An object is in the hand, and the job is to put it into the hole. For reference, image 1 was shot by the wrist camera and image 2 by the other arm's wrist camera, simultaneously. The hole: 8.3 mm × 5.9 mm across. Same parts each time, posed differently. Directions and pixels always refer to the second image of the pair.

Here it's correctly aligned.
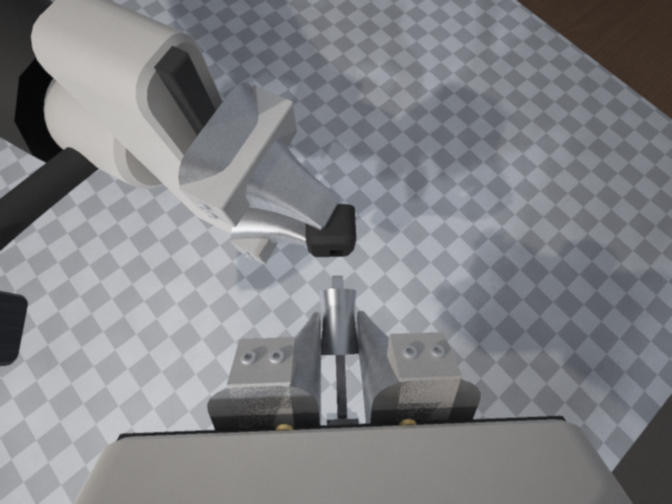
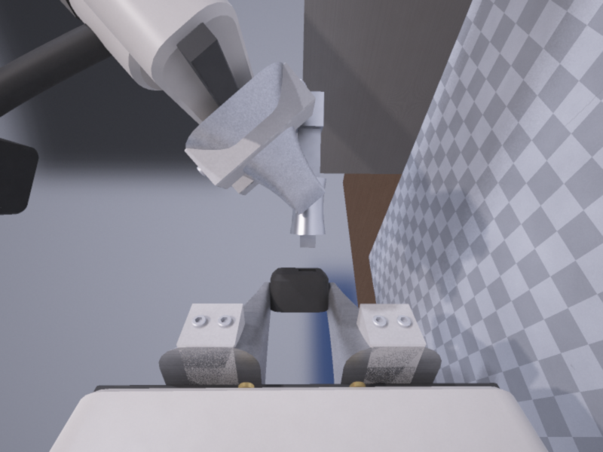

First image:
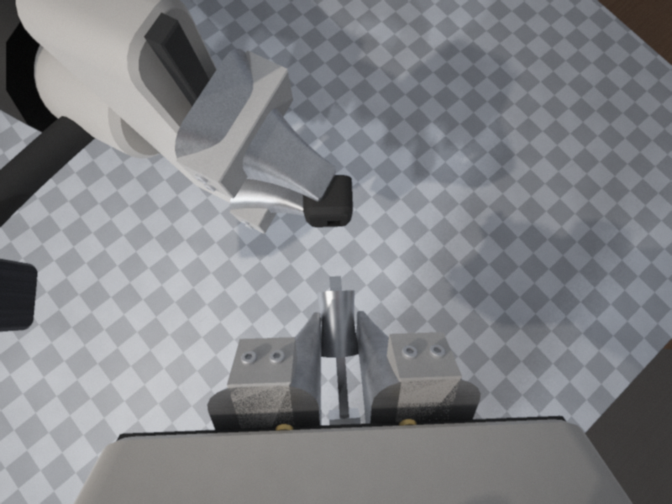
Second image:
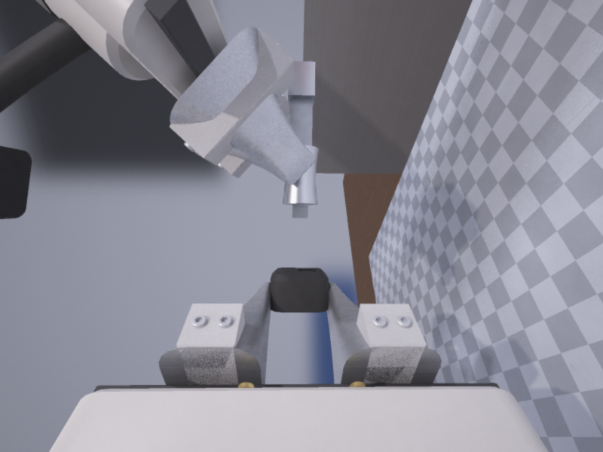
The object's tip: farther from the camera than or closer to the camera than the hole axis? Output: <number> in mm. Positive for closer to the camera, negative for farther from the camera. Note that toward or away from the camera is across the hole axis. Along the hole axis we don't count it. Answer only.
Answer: 0.4
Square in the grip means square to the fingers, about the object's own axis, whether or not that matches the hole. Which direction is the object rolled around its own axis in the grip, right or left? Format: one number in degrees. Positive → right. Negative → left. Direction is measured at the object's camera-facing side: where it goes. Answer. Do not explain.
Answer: 0
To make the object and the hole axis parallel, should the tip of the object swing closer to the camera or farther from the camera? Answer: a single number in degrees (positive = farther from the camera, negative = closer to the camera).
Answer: 2
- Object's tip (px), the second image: [300, 217]
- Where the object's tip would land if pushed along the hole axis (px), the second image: [299, 270]
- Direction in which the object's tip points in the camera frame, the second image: [-0.01, 1.00, 0.01]

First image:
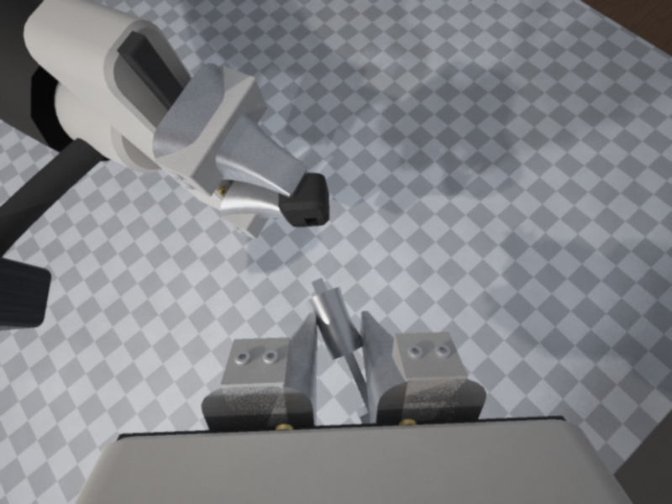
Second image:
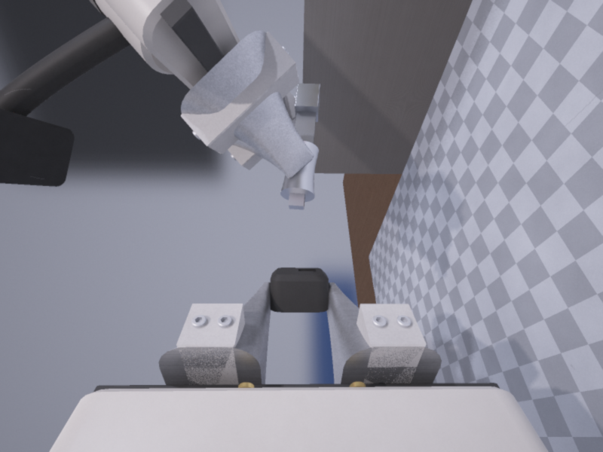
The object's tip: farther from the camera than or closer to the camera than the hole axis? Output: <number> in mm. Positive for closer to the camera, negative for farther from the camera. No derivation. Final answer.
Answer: -2.6
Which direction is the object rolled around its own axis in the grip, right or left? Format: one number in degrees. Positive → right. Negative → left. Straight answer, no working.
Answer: -1
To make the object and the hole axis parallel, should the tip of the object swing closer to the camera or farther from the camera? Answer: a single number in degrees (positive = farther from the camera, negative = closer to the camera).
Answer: 22
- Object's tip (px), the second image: [296, 207]
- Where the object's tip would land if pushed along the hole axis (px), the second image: [295, 268]
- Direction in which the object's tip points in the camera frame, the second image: [-0.10, 0.94, -0.32]
